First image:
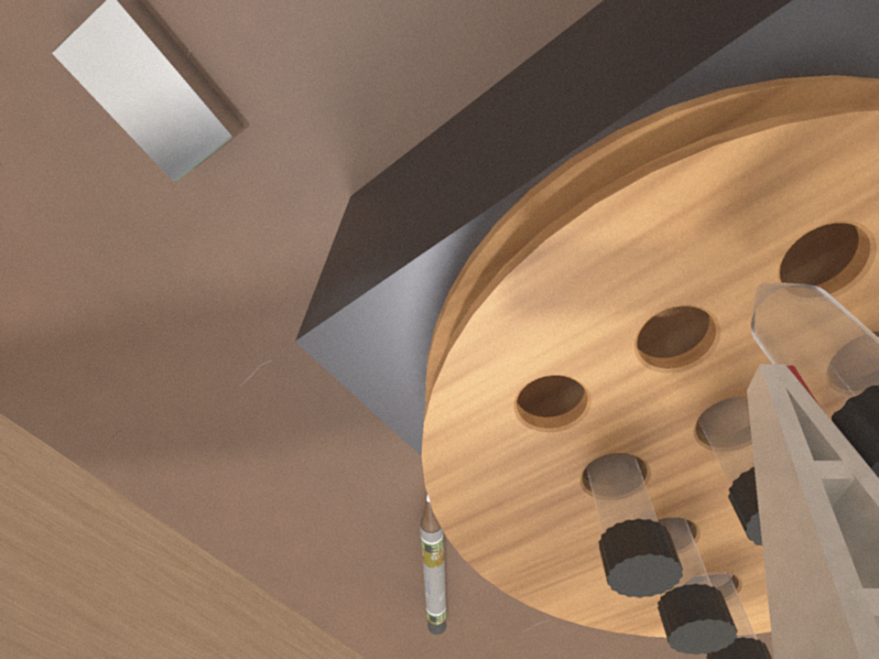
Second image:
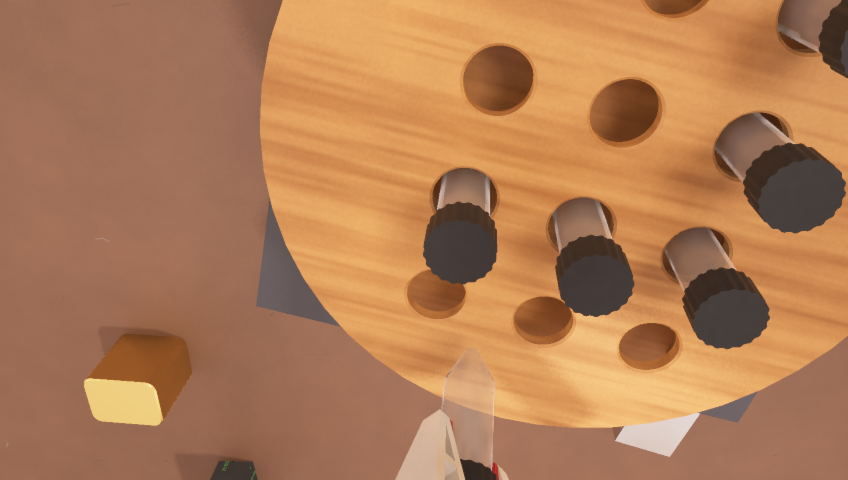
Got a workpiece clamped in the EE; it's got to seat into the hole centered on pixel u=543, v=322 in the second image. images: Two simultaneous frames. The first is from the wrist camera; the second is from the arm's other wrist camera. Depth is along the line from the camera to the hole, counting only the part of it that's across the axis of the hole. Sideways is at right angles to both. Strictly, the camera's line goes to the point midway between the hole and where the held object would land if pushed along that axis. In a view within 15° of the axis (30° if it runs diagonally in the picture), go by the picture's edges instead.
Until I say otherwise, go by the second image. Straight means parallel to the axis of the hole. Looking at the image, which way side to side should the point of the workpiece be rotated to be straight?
Left

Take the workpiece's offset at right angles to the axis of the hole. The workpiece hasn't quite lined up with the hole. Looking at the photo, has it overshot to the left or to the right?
It has overshot to the left.

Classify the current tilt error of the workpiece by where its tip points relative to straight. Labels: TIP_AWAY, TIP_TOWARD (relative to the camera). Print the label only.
TIP_TOWARD

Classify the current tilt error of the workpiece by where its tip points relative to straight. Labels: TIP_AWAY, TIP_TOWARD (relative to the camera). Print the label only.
TIP_TOWARD

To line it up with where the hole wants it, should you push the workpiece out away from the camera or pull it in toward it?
Pull in
